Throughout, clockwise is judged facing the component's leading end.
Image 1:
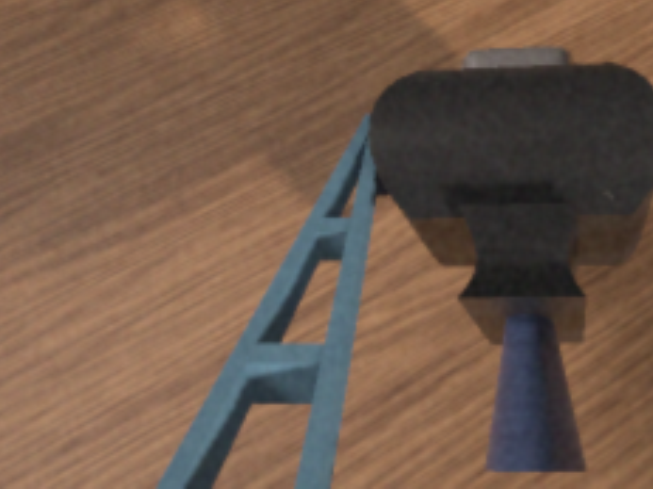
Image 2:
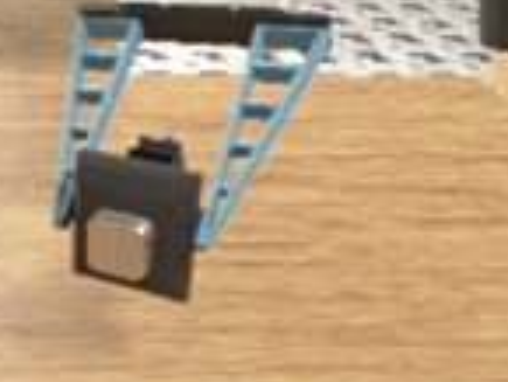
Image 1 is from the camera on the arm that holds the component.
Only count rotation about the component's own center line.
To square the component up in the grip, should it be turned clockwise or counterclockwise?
Counterclockwise
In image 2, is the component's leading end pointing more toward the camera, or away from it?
Toward
